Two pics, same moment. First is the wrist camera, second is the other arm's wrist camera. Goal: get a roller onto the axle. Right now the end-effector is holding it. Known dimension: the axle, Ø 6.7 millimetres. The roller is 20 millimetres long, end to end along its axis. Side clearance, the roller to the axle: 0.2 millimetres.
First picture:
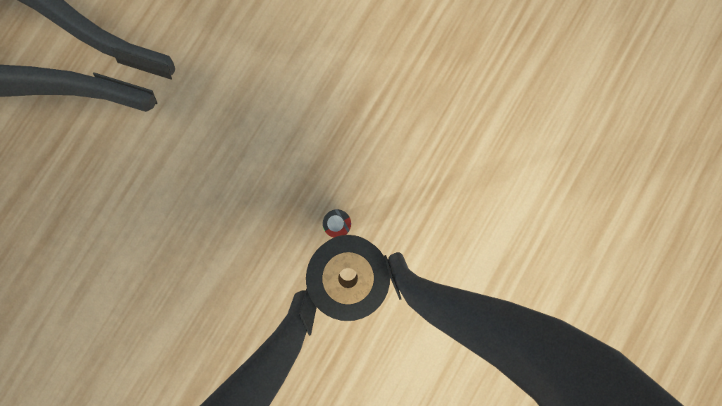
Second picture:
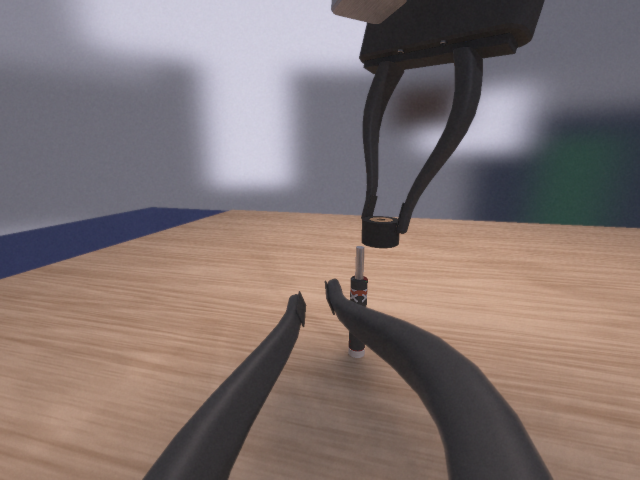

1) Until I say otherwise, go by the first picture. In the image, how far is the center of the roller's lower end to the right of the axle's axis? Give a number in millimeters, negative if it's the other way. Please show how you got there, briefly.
Leading end at (348, 271), axle at (335, 223)
Gap along the axis ≈ 0.2 mm
Pushed straight on, it lands at (348, 271)
Its miss has a component of 12.7 px to the right
Scale that way ≈ 2.45 px/mm
Offset = 12.7 / 2.45 = 5.2 mm
Answer: 5.2
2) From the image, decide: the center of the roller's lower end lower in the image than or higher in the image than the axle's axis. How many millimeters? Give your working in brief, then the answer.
Leading end at (348, 271), axle at (335, 223)
Gap along the axis ≈ 0.2 mm
Pushed straight on, it lands at (348, 271)
Its miss has a component of 48.2 px toward the bottom of the picture
Scale that way ≈ 2.46 px/mm
Offset = 48.2 / 2.46 = 19.6 mm
Answer: Lower, 19.6 mm
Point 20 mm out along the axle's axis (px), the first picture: (334, 223)
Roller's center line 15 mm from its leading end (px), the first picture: (348, 276)
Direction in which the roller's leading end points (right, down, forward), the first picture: [-0.03, 0.06, 1.00]
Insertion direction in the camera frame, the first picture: [-0.03, 0.06, 1.00]
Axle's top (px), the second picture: (360, 247)
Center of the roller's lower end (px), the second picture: (379, 243)
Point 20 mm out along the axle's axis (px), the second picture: (361, 221)
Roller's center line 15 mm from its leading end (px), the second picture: (380, 225)
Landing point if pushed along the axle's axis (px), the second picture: (379, 243)
